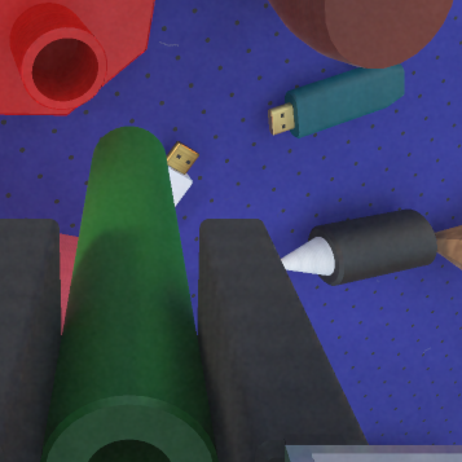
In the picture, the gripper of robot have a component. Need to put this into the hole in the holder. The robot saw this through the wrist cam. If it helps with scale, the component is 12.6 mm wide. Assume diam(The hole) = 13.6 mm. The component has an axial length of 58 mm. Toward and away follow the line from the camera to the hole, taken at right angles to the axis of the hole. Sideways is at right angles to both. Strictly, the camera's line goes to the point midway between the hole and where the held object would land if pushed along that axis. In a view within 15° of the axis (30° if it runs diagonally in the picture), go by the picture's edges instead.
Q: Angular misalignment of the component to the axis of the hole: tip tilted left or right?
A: Right
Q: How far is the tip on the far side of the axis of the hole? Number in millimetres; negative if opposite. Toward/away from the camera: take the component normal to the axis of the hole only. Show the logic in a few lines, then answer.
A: Tip at (129,161), hole at (65,70)
Gap along the axis ≈ 25.0 mm
Pushed straight in, it lands at (93,103)
Its miss has a component of 42.9 px to the far side
Scale that way ≈ 4.41 px/mm
Offset = 42.9 / 4.41 = 9.7 mm
So: +9.7
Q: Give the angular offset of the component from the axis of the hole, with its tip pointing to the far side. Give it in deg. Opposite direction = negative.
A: +15
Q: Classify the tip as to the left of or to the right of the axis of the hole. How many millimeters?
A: 1.3 mm right
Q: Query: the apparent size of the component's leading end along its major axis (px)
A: 74
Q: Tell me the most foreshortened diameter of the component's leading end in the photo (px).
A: 70
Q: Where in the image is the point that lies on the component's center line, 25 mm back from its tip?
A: (129,237)
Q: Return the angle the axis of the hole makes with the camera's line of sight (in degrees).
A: 23
